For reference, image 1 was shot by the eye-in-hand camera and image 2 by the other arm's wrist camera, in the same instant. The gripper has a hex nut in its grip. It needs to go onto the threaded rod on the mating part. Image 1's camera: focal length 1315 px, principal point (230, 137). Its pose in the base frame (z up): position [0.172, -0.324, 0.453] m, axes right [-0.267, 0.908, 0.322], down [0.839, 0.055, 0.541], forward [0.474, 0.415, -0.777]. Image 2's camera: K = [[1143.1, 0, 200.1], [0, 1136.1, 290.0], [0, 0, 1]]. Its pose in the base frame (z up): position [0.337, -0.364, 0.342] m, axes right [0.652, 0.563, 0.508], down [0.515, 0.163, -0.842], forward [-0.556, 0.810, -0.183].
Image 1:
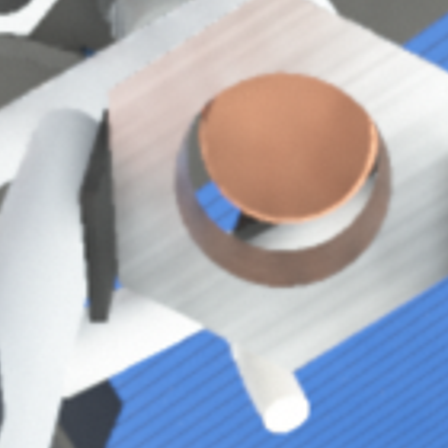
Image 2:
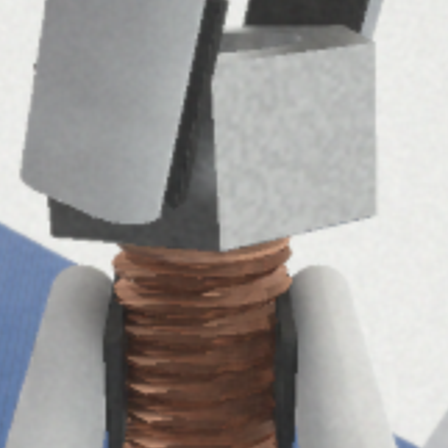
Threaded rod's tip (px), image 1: (288, 138)
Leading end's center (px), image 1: (282, 155)
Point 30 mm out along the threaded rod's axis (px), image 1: (295, 189)
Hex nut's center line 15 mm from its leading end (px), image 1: (282, 174)
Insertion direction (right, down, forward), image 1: [0.02, -0.18, 0.98]
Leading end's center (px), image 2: (209, 205)
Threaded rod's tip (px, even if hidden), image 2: (201, 226)
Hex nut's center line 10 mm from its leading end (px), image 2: (205, 127)
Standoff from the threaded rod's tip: 3.2 mm
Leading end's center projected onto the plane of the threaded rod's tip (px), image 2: (209, 229)
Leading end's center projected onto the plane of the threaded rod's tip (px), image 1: (282, 151)

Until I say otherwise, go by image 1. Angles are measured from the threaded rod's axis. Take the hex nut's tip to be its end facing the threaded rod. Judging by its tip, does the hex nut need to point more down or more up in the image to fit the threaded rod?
up

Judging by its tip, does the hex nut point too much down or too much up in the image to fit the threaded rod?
down

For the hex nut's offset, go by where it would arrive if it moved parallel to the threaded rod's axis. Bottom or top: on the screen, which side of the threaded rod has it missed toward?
bottom

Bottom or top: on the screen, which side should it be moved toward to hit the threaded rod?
top

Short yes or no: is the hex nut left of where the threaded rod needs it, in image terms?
Yes

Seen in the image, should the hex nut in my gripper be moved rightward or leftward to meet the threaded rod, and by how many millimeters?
Rightward, 0.8 mm

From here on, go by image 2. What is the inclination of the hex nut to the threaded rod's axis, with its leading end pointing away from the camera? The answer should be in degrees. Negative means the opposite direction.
-1

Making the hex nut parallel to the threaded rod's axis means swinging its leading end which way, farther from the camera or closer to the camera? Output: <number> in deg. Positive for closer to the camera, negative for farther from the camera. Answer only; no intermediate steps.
-1
